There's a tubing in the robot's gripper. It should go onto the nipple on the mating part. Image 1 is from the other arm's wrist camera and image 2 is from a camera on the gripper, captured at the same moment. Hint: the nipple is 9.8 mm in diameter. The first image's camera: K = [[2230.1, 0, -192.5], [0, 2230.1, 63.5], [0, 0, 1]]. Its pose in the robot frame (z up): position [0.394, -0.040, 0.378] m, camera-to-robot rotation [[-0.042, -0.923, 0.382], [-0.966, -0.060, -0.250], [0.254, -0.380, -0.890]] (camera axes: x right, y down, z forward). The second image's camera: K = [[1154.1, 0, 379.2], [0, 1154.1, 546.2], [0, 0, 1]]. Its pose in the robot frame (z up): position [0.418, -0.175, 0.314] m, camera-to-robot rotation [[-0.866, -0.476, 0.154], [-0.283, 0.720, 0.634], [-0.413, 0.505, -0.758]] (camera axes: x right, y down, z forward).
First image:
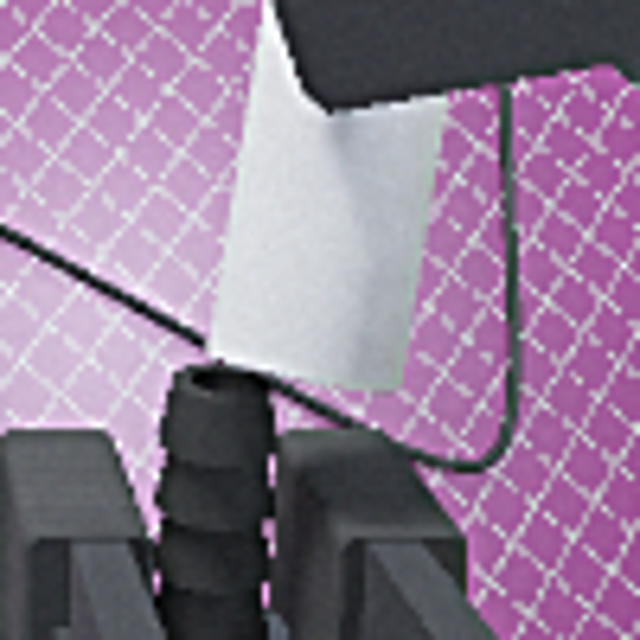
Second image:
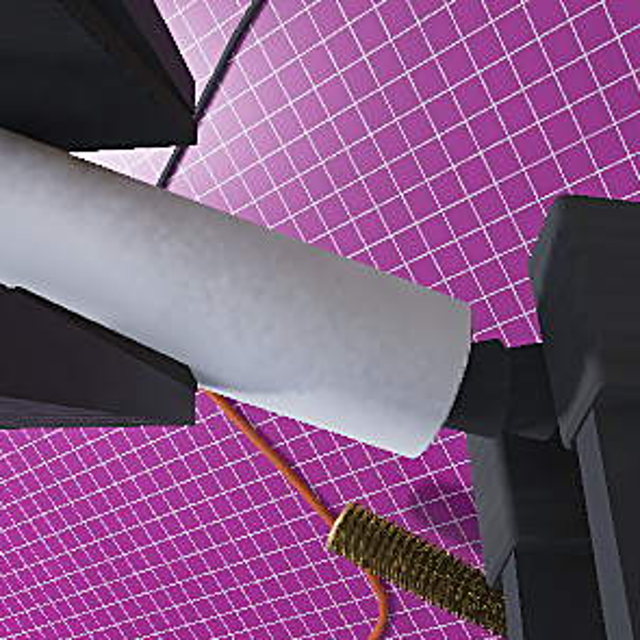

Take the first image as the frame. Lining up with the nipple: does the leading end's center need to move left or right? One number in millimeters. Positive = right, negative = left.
-6.2
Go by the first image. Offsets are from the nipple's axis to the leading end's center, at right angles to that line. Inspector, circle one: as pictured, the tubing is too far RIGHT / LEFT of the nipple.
Right
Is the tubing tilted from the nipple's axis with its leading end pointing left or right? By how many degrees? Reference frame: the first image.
6.0° left
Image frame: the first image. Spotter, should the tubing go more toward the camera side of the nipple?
No
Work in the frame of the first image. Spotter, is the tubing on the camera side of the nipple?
Yes
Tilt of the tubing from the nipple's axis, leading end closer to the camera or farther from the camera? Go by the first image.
Closer
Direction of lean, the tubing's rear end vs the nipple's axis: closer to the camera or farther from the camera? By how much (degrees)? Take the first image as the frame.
15.8° farther
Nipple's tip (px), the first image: (220, 381)
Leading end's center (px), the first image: (302, 372)
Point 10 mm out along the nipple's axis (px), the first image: (226, 261)
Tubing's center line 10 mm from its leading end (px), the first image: (323, 245)
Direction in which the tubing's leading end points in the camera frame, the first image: [-0.16, 0.99, 0.00]
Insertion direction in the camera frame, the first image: [0.00, 0.97, 0.25]
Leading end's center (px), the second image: (439, 381)
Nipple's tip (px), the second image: (442, 387)
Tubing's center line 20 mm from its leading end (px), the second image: (228, 306)
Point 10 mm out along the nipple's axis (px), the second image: (341, 383)
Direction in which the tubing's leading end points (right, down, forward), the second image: [0.93, 0.29, 0.24]
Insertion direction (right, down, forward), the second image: [0.97, 0.00, 0.25]
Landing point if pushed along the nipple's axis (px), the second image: (465, 382)
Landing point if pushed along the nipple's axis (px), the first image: (300, 402)
